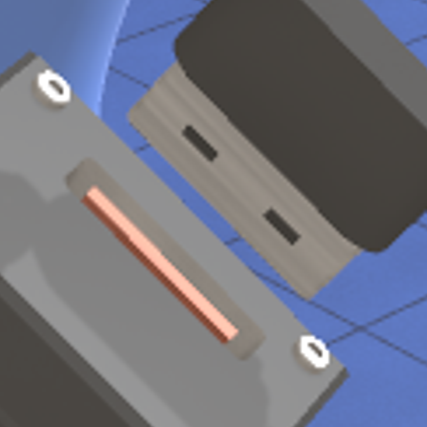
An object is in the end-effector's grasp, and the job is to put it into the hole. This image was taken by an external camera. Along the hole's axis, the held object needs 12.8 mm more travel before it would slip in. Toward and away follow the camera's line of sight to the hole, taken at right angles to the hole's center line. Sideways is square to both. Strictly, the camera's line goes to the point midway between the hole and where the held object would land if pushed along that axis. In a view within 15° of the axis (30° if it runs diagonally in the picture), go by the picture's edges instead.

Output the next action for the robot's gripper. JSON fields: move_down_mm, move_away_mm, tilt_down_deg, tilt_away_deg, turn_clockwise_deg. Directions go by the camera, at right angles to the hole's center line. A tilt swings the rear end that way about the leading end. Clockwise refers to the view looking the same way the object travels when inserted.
{"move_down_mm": 0.0, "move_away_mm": -0.1, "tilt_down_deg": 0, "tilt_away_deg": 0, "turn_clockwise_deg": 0}

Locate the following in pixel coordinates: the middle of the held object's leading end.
(228, 198)

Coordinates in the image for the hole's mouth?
(166, 259)

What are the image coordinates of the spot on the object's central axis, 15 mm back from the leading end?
(303, 122)

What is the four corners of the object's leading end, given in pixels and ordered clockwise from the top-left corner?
(122, 117), (149, 92), (331, 276), (306, 303)

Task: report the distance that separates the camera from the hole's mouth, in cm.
39.0 cm

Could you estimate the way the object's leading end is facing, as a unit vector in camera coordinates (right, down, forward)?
[-0.63, 0.49, 0.61]

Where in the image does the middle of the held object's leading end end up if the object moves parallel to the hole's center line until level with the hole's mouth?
(166, 259)

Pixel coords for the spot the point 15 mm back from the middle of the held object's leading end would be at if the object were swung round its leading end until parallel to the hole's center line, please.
(303, 123)
